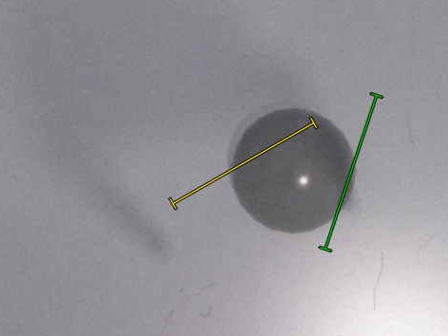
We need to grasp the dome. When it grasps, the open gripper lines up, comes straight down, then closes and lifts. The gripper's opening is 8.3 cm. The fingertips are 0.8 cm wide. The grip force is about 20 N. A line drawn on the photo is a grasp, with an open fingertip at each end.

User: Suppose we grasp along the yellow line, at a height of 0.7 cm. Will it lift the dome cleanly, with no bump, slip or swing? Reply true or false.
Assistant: false
